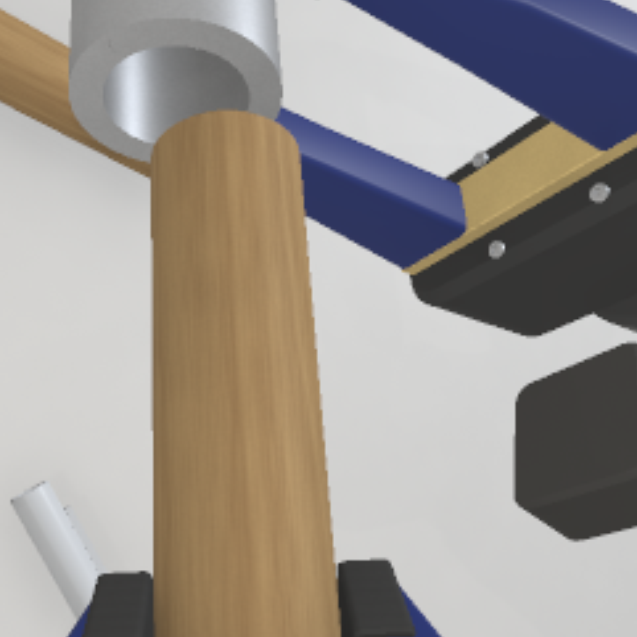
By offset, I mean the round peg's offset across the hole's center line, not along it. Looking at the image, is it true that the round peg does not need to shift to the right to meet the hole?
Yes
